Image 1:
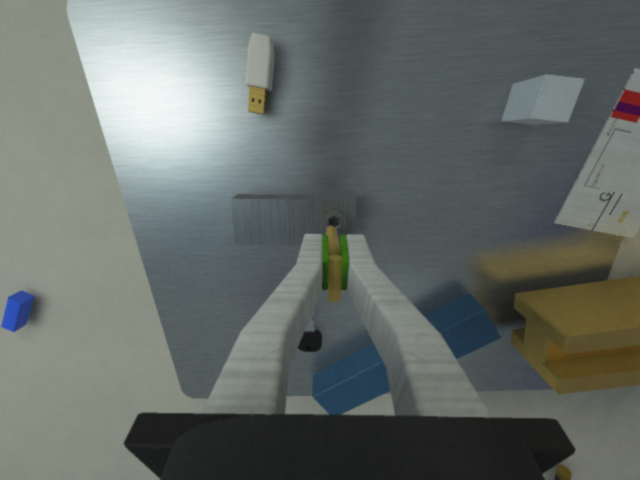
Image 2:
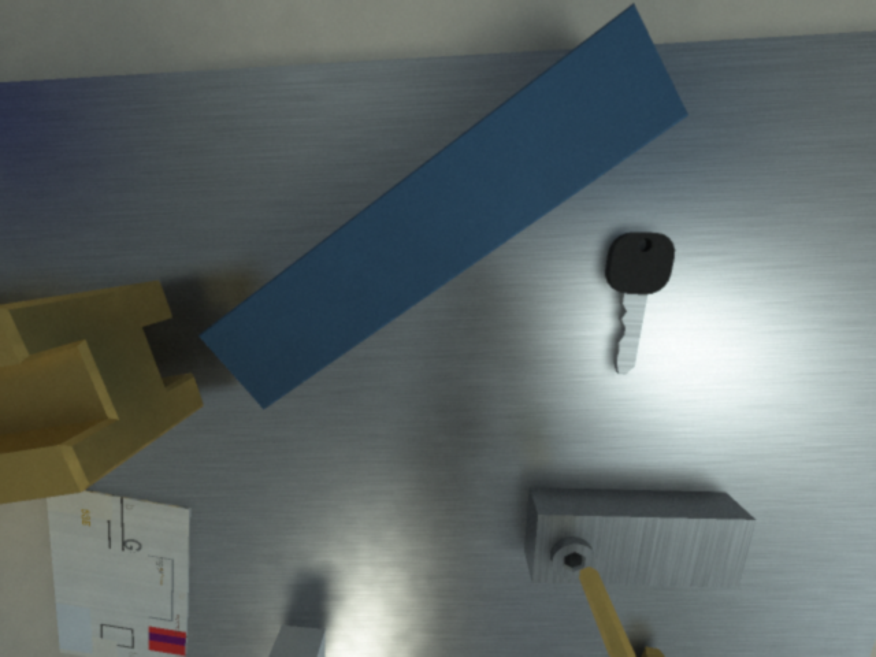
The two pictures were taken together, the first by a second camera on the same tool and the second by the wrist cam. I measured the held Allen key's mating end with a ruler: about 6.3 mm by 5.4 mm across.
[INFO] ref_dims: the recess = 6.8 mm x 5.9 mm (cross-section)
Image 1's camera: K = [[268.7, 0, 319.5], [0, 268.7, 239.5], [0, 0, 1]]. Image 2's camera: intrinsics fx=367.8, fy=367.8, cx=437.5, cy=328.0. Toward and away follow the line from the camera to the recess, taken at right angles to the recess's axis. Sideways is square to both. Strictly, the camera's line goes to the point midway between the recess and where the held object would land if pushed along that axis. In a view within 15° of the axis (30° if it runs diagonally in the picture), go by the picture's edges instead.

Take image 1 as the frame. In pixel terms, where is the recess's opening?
(334, 222)
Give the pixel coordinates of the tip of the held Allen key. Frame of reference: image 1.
(331, 230)
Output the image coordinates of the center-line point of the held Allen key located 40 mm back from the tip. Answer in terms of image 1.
(334, 260)
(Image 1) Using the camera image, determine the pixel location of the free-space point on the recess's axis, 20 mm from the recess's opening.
(335, 234)
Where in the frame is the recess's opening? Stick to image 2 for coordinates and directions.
(574, 561)
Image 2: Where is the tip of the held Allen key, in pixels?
(587, 573)
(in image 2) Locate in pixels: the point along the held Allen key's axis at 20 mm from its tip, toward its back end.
(616, 641)
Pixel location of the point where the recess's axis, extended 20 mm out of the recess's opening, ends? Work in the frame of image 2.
(598, 623)
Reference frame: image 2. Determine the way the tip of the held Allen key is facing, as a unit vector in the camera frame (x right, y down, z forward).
[0.02, -0.26, 0.97]
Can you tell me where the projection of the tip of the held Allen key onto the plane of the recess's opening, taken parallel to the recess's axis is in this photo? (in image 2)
(580, 555)
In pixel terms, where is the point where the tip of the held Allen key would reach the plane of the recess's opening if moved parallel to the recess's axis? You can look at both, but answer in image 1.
(330, 226)
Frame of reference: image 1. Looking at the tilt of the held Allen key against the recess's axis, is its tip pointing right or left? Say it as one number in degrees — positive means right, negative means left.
0
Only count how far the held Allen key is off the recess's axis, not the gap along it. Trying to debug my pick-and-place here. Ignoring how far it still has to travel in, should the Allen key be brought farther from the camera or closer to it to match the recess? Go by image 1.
Closer
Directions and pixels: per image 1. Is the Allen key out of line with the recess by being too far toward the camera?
No
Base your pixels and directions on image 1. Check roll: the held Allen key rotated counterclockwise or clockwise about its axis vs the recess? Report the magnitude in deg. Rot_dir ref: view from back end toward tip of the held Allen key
0°
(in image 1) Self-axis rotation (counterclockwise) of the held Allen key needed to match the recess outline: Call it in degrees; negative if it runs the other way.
0
